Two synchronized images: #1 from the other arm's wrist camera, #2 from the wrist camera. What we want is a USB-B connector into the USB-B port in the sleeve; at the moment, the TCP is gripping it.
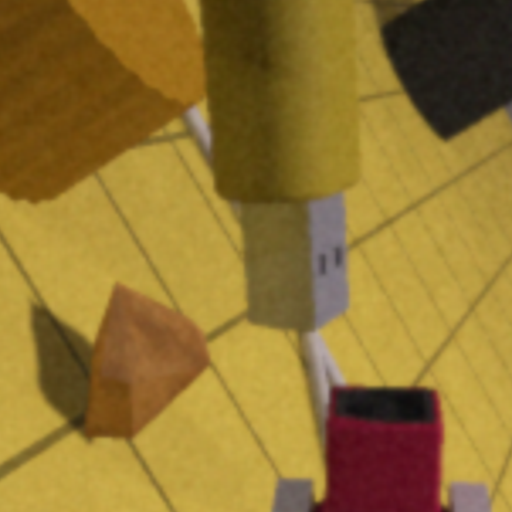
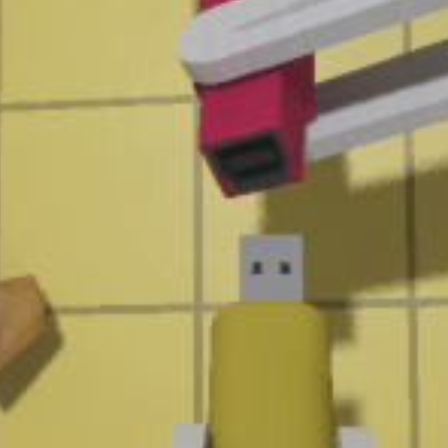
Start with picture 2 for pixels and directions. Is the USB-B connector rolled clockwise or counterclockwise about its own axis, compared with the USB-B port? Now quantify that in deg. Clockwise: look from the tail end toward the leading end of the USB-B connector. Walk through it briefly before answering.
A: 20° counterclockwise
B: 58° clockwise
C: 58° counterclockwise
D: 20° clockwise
Across its leading end, its midline runs from (240, 251) to (300, 251)
Matched to the USB-B port, that would run from (241, 258) to (299, 245)
So it's rolled about 20° clockwise
Final answer: D
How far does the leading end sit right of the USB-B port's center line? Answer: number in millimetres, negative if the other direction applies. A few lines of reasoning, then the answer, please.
Leading end at (270, 251), USB-B port at (251, 163)
Gap along the axis ≈ 8.1 mm
Pushed straight in, it lands at (271, 207)
Its miss has a component of 20.4 px right
Scale that way ≈ 7.47 px/mm
Offset = 20.4 / 7.47 = 2.7 mm
Final answer: 2.7
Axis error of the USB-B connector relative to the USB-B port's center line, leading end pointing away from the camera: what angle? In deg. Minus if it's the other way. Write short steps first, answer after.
If it were straight, the USB-B connector would be seen about 47° from end-on
It's seen about 51° from end-on
Its tail end leans 51 - 47 = 4° away from the camera, so its leading end points towards the camera
Final answer: -4
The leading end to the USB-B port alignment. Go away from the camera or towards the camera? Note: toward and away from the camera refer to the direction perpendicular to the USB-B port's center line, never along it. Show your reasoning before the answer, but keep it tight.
Picture 2: leading end at (270, 251), USB-B port at (251, 163)
Picture 1: leading end at (297, 319), USB-B port at (384, 404)
Let g be the gap along the axis, d the offset away from picture 2's camera, and s the offset to the right in picture 2
s ≈ 2.7 mm
In picture 2 it looks 11.3 mm out along the axis: 0.68 g + 0.73 d - 0.01 s = 11.3
In picture 1 it looks -8.4 mm across the axis (right is positive): -0.94 d - 0.34 s = -8.4
Solving: g = 8.1 mm, d = 8.0 mm
Final answer: Towards
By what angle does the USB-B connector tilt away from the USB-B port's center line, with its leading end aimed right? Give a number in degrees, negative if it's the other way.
-1
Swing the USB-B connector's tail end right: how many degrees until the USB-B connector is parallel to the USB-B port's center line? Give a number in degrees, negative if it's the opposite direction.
-1
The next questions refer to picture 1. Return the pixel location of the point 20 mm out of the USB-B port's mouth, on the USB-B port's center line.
(391, 194)
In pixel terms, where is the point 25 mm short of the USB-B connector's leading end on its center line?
(280, 38)
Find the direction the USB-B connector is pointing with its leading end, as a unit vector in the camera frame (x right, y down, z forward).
[0.03, 0.94, 0.34]
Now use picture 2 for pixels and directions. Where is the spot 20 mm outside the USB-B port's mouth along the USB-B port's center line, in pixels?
(247, 279)
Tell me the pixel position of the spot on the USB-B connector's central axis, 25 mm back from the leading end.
(270, 415)
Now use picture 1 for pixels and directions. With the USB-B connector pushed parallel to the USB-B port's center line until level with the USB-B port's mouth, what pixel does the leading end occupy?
(296, 401)
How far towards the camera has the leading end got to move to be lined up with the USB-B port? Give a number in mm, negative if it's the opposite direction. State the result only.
0.4
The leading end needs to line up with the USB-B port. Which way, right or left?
Right
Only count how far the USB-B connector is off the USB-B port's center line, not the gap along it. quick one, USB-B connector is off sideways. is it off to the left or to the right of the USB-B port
to the left
